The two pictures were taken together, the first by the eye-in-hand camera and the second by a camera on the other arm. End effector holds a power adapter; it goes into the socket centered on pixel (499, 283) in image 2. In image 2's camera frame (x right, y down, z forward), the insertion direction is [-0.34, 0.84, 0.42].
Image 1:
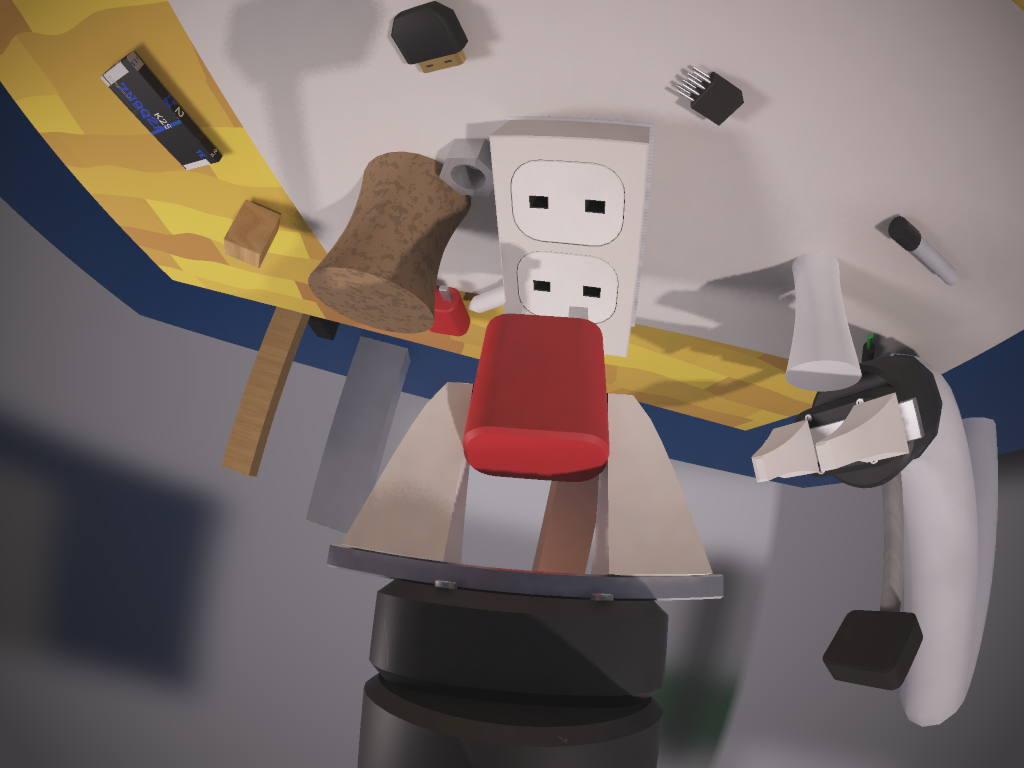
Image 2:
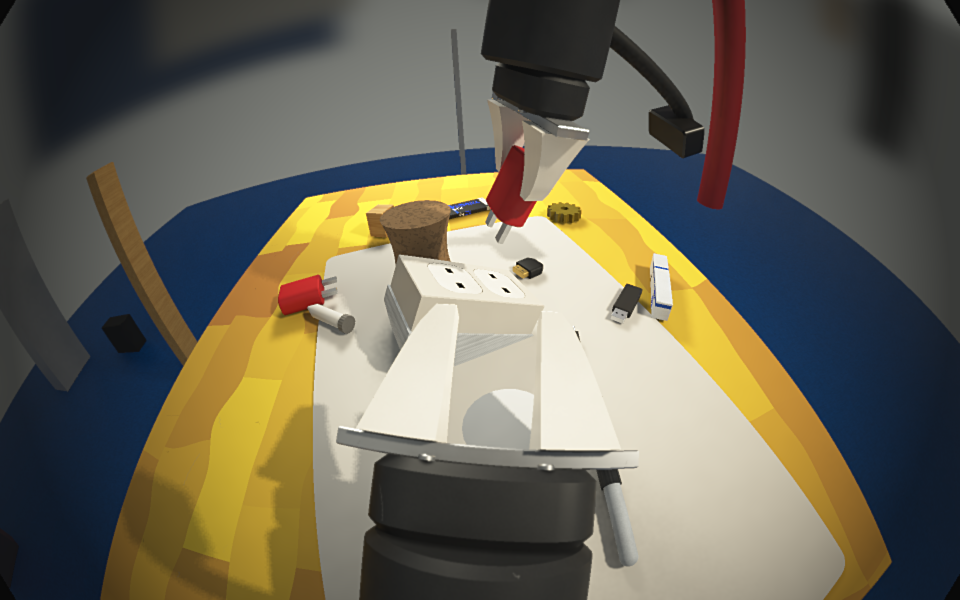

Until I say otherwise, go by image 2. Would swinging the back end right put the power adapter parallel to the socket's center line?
no

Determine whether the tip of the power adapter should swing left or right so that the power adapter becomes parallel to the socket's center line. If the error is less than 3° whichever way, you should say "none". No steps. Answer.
right

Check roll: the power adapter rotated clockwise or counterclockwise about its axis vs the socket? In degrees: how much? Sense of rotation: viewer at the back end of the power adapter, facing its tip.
clockwise, 4°

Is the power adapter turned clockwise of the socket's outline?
Yes.

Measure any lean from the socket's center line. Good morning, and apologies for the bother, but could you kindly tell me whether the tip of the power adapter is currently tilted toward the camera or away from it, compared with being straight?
Away

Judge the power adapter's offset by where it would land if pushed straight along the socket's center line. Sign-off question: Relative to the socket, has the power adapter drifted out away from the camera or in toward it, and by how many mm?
In toward the camera, 13.4 mm

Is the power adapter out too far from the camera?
No

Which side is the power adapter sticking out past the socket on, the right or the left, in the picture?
left

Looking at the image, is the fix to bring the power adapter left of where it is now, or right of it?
The fix is to bring it right.
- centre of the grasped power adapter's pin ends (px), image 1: x=546, y=308
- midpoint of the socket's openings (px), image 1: x=566, y=204
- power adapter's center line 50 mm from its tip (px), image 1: x=537, y=423
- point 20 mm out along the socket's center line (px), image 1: x=556, y=225
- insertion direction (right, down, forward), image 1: [0.27, -0.69, 0.67]
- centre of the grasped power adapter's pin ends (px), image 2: x=493, y=233
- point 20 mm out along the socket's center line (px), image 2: x=508, y=260
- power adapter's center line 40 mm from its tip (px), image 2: x=518, y=184
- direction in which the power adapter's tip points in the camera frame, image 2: [-0.40, 0.73, 0.55]
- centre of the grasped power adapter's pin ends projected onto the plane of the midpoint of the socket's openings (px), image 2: x=474, y=280
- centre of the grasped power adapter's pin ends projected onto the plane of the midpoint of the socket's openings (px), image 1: x=566, y=254
